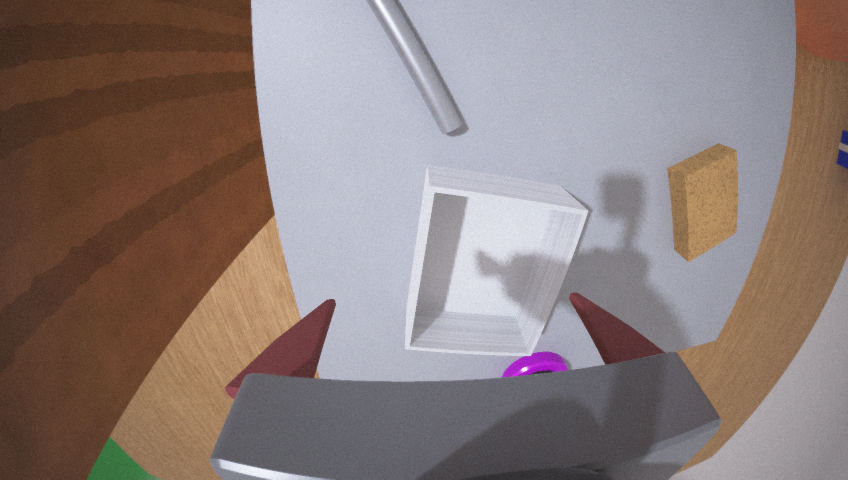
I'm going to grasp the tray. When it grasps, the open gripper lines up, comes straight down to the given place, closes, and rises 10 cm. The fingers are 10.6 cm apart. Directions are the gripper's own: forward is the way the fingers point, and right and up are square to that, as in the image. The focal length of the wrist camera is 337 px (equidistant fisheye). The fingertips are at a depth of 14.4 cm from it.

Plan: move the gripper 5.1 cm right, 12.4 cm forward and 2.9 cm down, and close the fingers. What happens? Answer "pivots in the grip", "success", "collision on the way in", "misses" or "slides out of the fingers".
collision on the way in

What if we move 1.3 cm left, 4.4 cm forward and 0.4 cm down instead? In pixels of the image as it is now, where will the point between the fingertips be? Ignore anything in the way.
(424, 258)

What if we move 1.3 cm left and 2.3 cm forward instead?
(426, 273)

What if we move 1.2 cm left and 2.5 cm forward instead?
(427, 271)

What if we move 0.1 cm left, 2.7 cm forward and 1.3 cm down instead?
(448, 289)

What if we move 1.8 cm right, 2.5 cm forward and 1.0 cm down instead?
(486, 286)

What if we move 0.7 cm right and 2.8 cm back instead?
(481, 346)

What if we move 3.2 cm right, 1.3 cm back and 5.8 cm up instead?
(560, 183)

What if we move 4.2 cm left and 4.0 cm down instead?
(370, 364)
